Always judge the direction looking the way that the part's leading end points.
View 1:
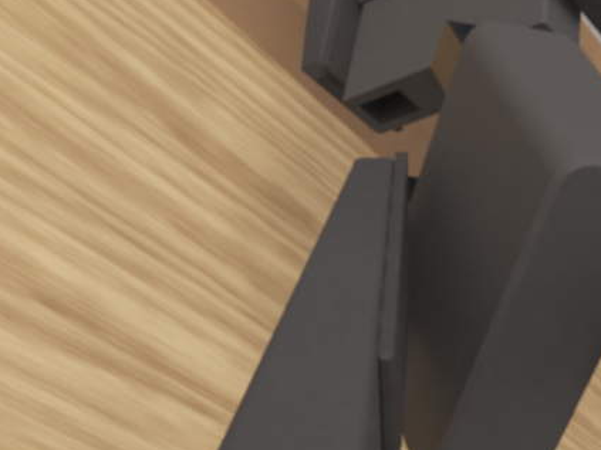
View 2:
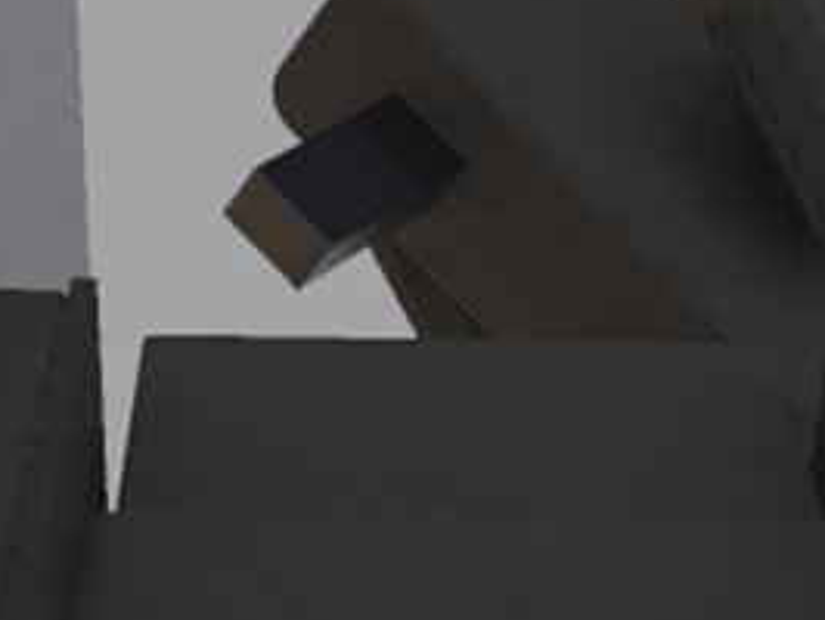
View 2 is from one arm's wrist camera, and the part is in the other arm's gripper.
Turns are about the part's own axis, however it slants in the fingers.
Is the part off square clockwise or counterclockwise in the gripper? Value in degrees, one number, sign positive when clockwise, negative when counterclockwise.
17

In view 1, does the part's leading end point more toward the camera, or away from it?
away
